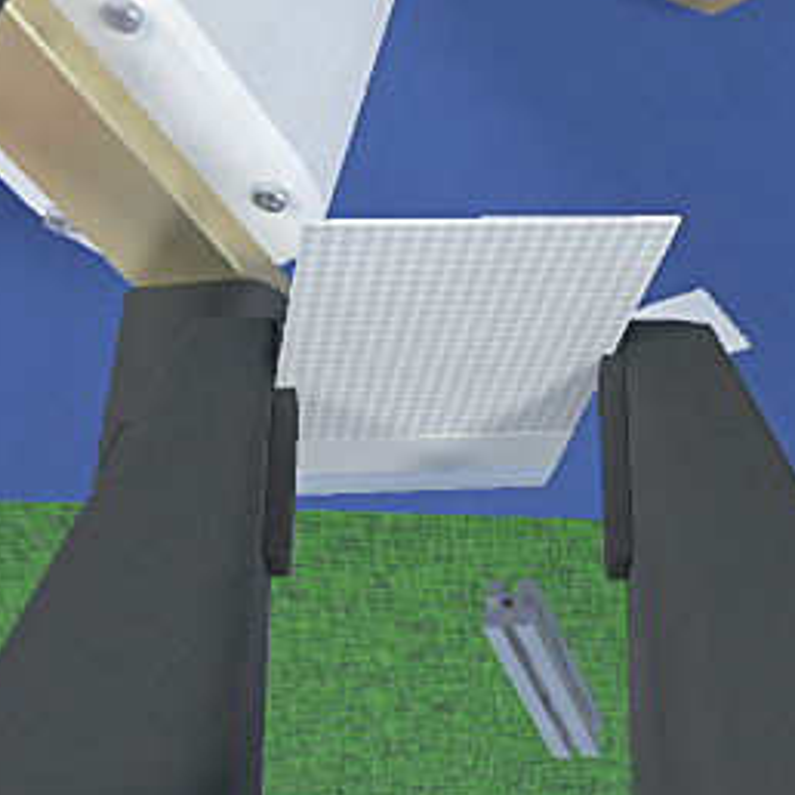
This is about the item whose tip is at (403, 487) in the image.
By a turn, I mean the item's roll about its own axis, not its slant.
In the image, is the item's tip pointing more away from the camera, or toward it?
Away
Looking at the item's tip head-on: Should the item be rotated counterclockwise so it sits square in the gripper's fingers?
Yes
